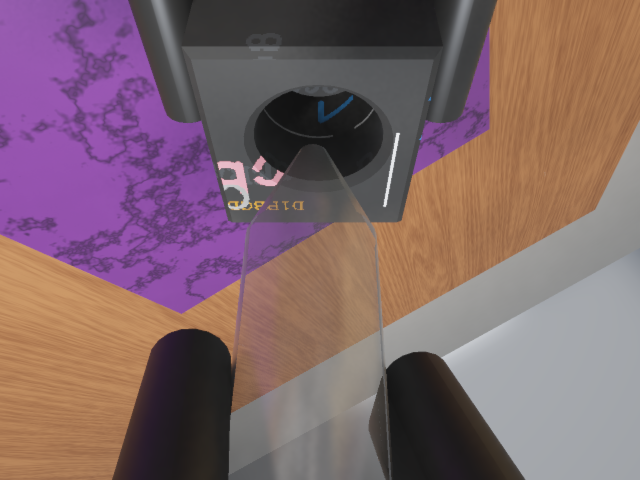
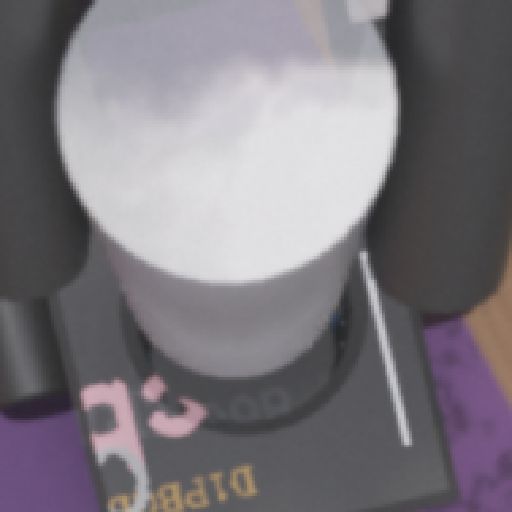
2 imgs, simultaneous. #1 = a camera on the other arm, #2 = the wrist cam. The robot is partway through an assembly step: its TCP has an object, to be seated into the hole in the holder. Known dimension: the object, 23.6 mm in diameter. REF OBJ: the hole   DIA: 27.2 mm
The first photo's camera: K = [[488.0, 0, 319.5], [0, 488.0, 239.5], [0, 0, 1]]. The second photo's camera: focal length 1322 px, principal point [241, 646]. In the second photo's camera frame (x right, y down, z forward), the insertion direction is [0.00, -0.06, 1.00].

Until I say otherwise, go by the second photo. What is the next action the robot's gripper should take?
It's lined up and straight, so slide it straight in.
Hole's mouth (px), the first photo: [318, 145]
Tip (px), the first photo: [313, 154]
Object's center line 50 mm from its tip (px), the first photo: [308, 403]
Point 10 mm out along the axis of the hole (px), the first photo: [318, 182]
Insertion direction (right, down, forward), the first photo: [0.00, -0.83, 0.55]
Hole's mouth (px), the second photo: [244, 310]
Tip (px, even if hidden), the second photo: [234, 305]
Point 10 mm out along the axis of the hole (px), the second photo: [244, 294]
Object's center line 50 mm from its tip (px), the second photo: [229, 190]
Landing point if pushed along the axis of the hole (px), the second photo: [234, 310]
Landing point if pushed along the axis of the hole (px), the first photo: [313, 144]
